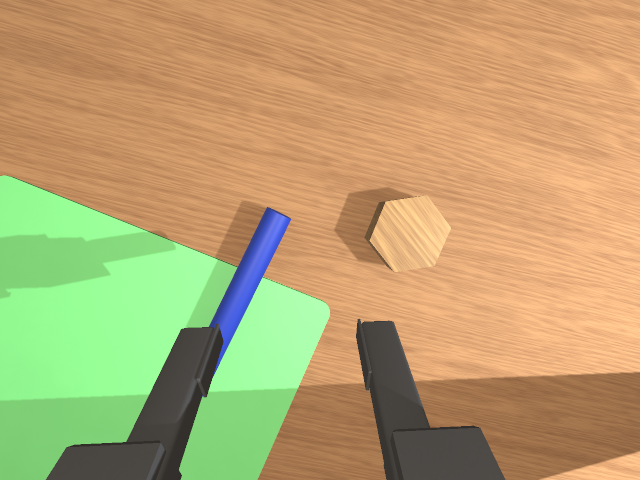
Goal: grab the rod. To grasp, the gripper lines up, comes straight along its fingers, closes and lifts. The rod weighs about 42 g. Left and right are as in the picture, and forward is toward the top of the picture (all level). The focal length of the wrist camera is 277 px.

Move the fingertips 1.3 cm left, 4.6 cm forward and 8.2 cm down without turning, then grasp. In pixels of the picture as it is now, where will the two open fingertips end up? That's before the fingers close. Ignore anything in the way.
(237, 215) and (318, 213)

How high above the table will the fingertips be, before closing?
2.1 cm

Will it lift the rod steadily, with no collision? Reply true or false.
false
